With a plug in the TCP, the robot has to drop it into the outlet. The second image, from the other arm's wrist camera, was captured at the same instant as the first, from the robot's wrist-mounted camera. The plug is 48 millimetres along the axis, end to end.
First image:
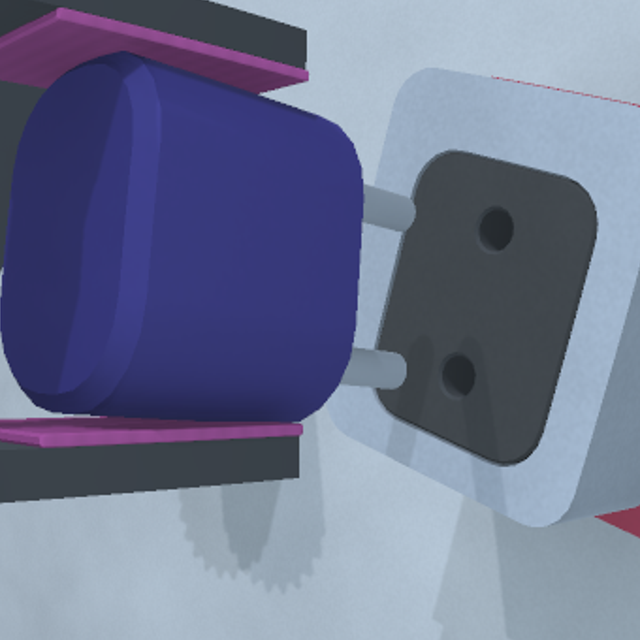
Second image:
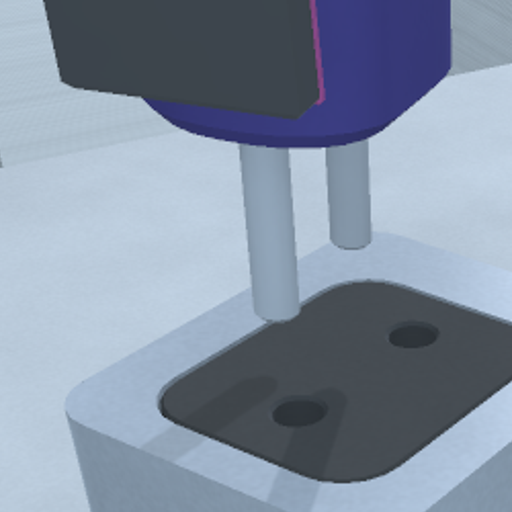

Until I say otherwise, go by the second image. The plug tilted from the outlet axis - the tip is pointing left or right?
Left
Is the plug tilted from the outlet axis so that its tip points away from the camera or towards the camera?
Towards
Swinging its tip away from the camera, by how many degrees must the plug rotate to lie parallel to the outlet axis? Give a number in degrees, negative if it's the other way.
3.1
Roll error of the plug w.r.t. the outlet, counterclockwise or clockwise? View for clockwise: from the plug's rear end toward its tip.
Counterclockwise
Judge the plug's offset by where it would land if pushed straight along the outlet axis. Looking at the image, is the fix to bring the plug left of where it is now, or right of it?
The fix is to bring it right.
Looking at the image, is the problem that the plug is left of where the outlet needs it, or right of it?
It's left of it.
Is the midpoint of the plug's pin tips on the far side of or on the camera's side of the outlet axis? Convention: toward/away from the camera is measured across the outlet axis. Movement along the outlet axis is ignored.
Far side
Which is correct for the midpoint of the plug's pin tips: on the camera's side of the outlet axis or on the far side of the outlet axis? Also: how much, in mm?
3 mm to the far side
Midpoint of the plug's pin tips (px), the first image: [399, 292]
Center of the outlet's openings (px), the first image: [475, 303]
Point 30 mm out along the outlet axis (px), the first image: [300, 289]
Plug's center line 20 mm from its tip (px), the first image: [279, 268]
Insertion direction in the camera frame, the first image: [0.66, 0.01, 0.75]
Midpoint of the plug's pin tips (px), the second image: [316, 277]
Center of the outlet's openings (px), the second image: [357, 370]
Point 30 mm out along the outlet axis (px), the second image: [330, 91]
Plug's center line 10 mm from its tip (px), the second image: [310, 183]
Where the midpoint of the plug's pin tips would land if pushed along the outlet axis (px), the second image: [325, 360]
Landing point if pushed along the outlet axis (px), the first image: [450, 296]
